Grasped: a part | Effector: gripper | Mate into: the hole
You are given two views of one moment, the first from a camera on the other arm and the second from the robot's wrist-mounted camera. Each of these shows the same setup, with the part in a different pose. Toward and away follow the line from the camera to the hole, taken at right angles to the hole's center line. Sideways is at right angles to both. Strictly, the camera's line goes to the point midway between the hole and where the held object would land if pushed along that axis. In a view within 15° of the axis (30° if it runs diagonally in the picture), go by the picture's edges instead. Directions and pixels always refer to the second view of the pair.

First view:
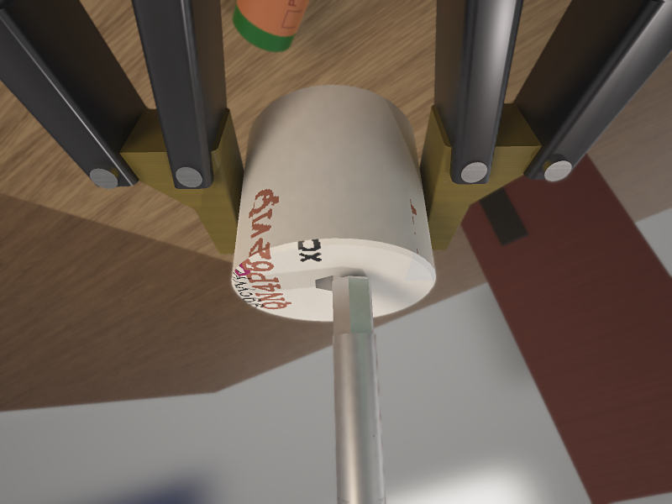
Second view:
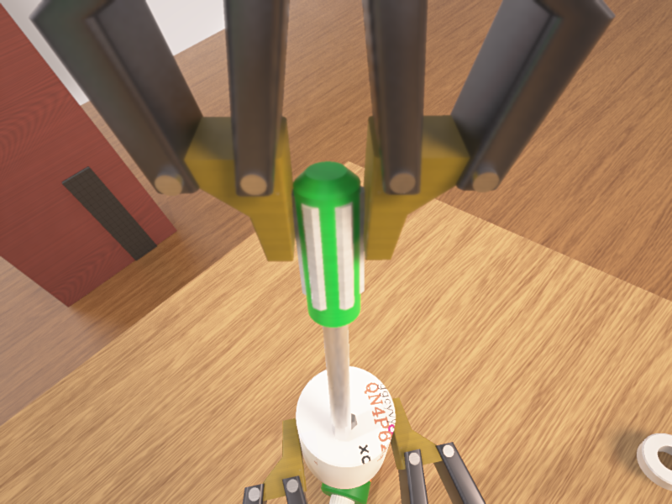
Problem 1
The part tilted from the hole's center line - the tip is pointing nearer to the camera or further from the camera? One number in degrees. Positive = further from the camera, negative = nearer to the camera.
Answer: -9.3
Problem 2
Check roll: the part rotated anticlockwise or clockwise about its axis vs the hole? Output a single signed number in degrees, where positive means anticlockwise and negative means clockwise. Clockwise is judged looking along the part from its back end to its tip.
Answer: 11.7
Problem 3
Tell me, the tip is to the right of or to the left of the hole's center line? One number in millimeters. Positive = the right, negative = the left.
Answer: -2
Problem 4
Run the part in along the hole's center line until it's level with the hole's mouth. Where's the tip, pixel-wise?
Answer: (341, 433)
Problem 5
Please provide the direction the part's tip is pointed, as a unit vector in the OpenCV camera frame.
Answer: [0.04, 0.79, 0.61]

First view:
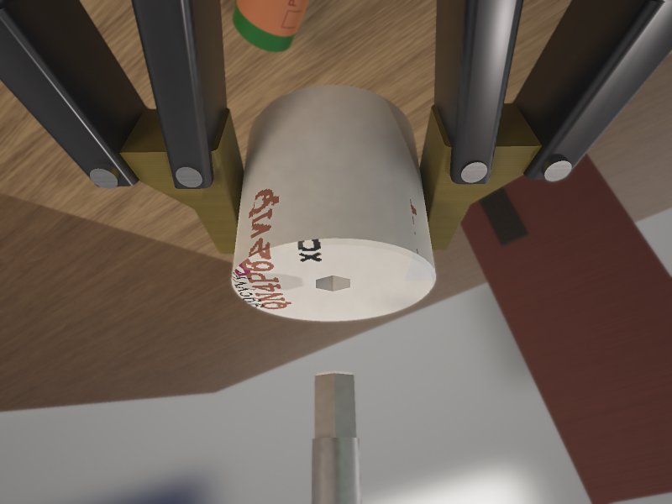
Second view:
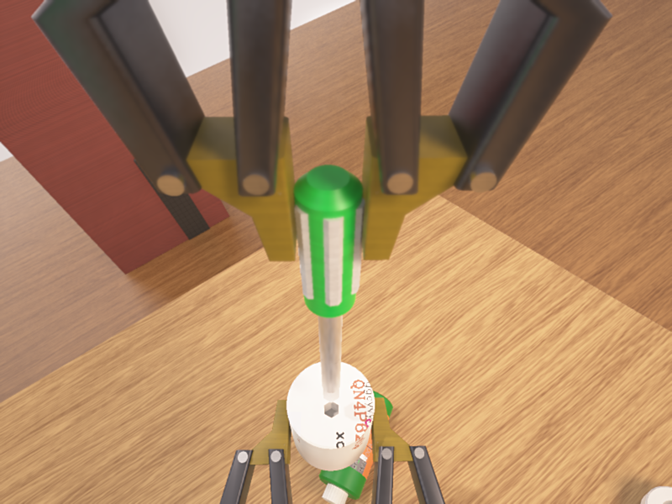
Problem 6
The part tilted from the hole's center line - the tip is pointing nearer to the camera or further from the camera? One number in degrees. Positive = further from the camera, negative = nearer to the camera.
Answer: 0.0
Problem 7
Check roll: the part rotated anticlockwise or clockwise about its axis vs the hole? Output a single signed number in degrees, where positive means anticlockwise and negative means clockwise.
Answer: 0.0
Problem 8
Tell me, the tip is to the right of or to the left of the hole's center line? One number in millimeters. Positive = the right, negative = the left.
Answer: 0
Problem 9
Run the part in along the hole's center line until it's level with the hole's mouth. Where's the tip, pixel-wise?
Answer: (331, 409)
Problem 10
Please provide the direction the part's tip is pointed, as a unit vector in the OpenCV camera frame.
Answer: [-0.01, 0.68, 0.73]

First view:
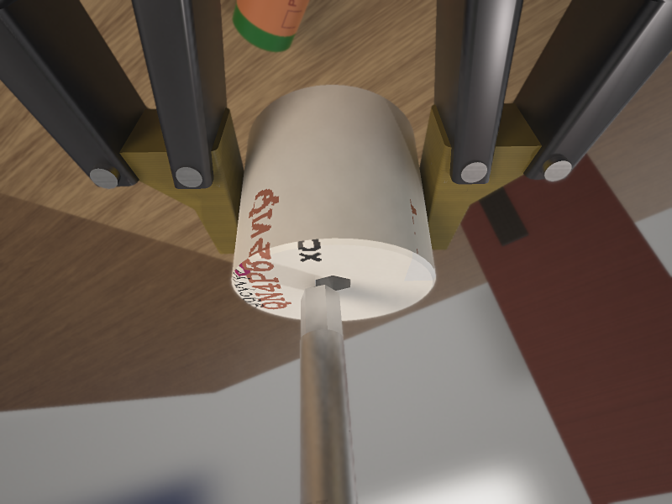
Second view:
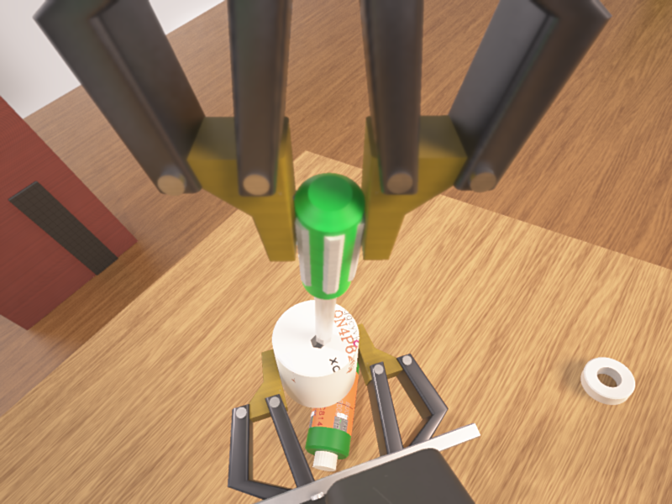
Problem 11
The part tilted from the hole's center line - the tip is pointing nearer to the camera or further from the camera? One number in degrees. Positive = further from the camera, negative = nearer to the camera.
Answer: 15.3
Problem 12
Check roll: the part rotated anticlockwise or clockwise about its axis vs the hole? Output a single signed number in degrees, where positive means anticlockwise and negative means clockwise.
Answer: -16.9
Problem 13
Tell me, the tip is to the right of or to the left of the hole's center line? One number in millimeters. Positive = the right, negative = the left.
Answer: 2
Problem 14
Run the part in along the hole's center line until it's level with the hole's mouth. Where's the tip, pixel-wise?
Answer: (323, 339)
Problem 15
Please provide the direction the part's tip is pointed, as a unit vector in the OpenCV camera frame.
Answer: [-0.04, 0.46, 0.89]

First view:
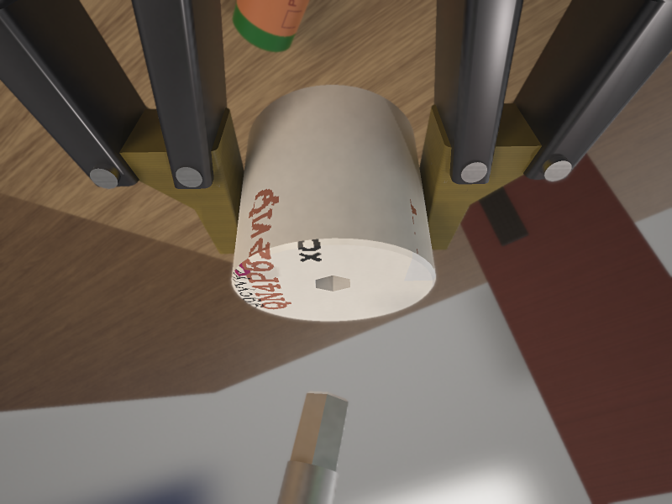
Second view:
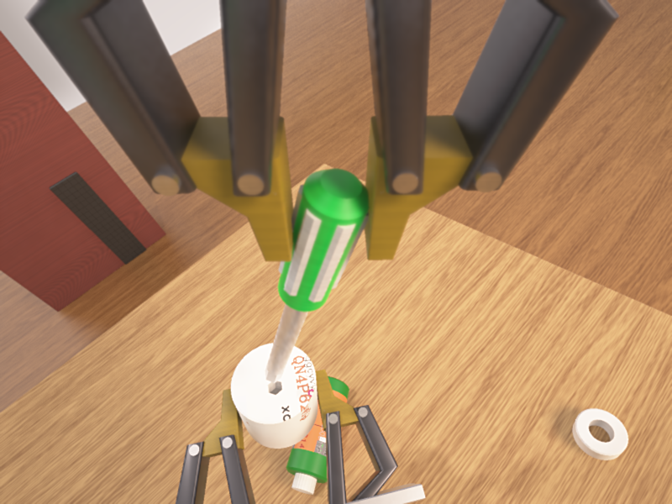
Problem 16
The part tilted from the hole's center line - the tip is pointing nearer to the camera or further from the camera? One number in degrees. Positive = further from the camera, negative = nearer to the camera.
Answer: 9.2
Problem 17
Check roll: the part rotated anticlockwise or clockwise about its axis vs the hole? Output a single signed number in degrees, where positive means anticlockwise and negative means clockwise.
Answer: 0.4
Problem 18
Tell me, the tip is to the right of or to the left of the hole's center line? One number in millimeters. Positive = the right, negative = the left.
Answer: 1
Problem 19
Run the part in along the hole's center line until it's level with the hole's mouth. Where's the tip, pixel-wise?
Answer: (278, 395)
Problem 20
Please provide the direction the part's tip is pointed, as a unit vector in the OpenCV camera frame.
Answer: [-0.25, 0.60, 0.76]

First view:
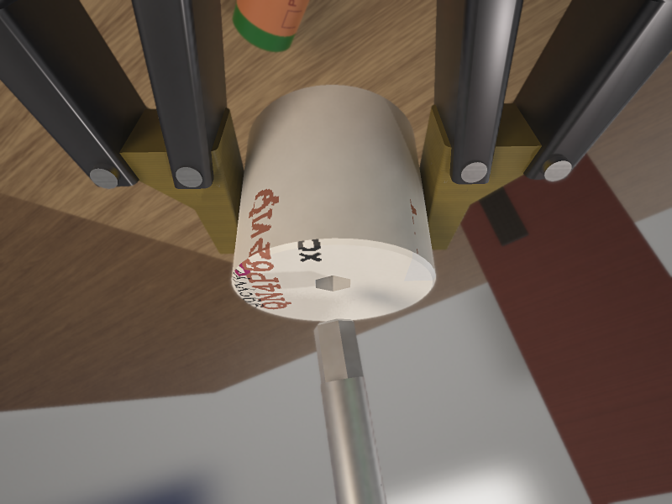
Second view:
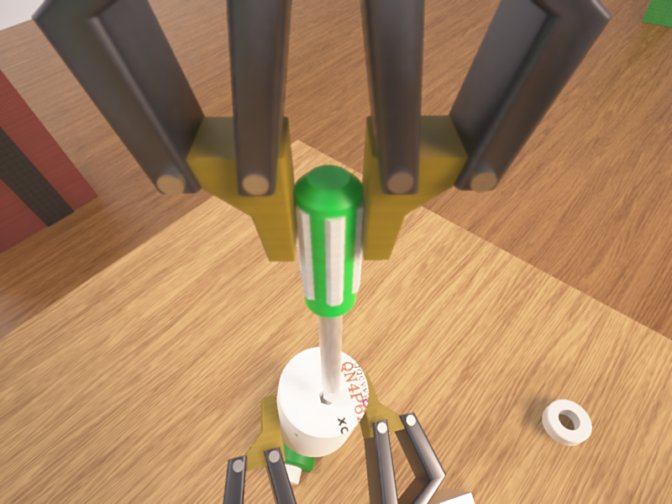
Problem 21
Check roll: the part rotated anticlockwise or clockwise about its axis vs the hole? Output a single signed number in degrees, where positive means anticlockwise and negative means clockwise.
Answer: -12.4
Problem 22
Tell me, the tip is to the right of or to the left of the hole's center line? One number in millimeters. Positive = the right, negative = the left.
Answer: 1
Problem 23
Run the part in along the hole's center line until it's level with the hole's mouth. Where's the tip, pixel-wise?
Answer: (328, 400)
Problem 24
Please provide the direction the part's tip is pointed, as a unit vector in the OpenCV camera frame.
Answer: [-0.01, 0.68, 0.73]

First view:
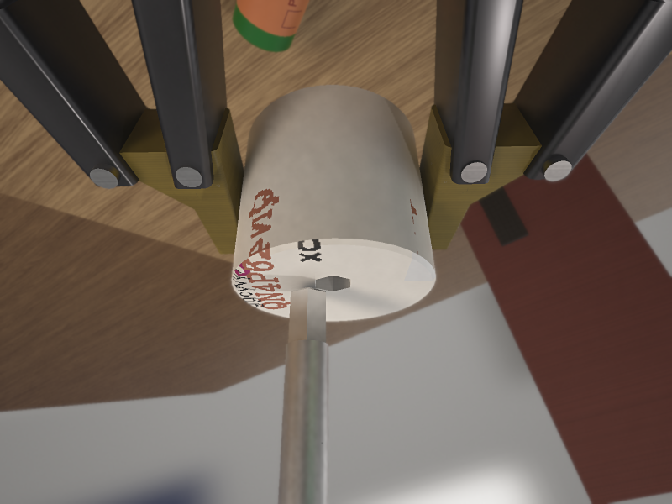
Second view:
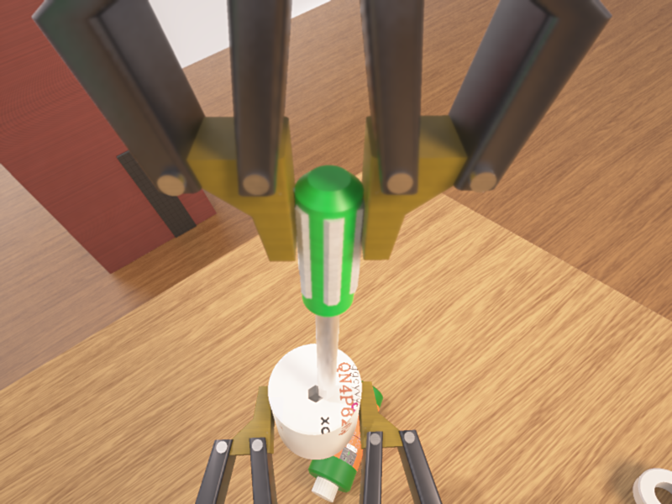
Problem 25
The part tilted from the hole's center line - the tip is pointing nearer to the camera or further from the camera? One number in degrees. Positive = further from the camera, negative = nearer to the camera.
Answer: 0.4
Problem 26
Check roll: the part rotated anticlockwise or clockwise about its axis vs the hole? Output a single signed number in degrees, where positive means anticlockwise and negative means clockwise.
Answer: -1.7
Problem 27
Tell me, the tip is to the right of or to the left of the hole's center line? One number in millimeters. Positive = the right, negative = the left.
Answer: 5
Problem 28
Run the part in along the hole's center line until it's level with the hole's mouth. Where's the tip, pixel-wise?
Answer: (326, 393)
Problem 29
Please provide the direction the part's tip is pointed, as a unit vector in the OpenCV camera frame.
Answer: [-0.02, 0.67, 0.74]
